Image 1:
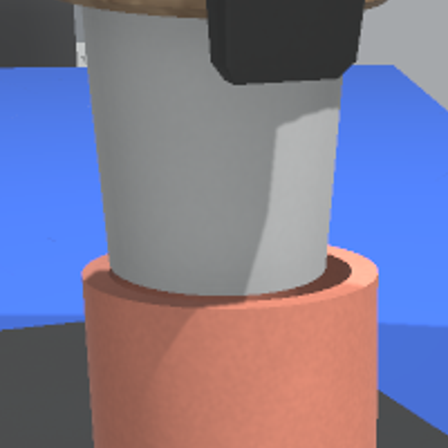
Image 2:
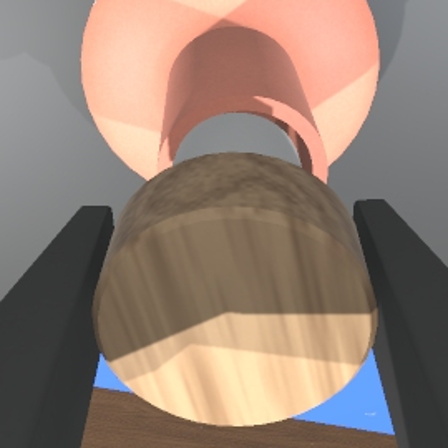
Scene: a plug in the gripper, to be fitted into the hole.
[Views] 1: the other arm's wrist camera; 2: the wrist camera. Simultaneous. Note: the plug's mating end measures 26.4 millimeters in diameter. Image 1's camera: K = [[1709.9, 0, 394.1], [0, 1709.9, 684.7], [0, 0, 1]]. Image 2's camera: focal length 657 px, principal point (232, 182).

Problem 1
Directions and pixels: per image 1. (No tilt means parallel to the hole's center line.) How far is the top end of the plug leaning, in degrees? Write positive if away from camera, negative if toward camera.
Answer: -3°
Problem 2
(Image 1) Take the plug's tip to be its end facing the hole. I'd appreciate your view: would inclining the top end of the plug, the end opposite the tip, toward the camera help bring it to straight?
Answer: No
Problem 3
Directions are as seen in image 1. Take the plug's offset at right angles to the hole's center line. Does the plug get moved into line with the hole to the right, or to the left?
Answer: right
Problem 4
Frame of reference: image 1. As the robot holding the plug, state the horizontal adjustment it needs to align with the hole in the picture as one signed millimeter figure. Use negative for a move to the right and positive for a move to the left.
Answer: -1.4 mm
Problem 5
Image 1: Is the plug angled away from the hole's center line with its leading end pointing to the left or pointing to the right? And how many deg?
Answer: Left, 1°
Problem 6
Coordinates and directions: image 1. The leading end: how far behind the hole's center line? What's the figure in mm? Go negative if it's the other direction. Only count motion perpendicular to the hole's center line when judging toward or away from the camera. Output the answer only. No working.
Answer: -1.7
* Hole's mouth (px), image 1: (230, 270)
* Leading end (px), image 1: (218, 263)
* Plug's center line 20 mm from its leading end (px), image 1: (216, 71)
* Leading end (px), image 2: (237, 170)
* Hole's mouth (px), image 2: (242, 175)
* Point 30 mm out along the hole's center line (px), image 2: (253, 271)
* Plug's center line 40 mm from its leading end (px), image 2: (234, 313)
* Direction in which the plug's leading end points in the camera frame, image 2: [0.01, -0.49, 0.87]
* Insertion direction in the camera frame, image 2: [-0.04, -0.49, 0.87]
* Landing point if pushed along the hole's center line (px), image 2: (236, 167)
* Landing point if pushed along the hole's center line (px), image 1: (218, 274)
